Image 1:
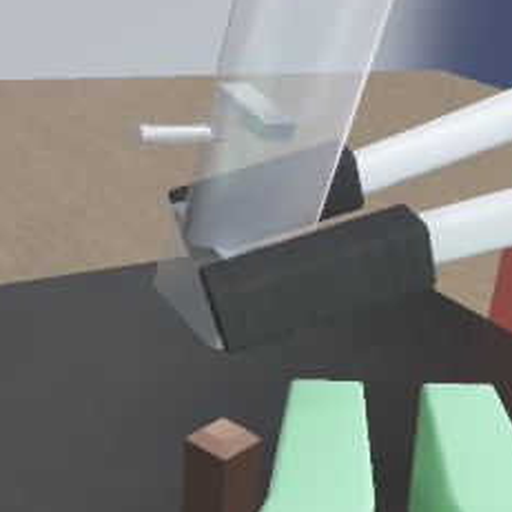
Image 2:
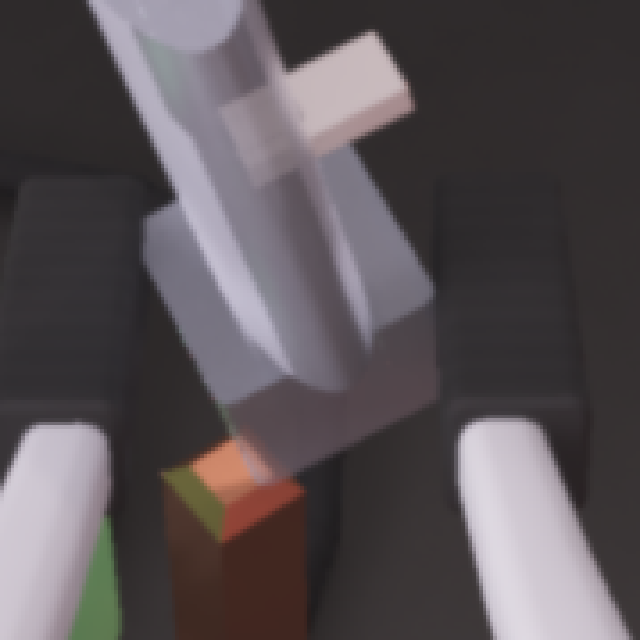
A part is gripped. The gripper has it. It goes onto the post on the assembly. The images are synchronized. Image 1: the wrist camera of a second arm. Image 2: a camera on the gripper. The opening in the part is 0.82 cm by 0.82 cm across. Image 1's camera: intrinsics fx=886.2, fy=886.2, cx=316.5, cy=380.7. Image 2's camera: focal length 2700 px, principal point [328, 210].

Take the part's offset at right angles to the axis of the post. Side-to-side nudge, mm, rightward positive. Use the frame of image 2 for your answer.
-6.5 mm
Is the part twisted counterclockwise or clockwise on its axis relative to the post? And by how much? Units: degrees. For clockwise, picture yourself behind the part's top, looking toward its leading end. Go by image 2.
12° clockwise
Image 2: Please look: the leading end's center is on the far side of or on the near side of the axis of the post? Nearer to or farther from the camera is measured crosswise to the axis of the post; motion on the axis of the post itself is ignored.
near side
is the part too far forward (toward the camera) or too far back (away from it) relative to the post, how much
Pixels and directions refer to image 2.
too far forward, 1.1 mm
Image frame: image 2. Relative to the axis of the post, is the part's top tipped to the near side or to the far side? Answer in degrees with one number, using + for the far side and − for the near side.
-8
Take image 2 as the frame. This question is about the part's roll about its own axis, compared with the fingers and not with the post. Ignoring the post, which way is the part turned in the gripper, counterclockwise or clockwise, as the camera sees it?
It's turned counterclockwise in the gripper.
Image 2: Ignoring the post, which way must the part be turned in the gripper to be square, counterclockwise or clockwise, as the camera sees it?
It must be turned clockwise in the gripper.
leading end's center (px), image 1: [228, 308]
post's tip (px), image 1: [224, 429]
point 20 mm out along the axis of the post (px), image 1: [232, 304]
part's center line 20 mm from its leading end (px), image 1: [263, 184]
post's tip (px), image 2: [232, 470]
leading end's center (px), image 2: [316, 350]
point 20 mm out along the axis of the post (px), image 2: [224, 311]
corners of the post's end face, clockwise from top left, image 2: [190, 465], [239, 435], [275, 475], [225, 506]
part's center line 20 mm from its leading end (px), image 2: [258, 209]
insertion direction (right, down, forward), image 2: [0.00, 0.64, 0.77]
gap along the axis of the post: 16.5 mm
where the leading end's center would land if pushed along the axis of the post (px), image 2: [317, 479]
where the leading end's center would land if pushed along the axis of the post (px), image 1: [221, 406]
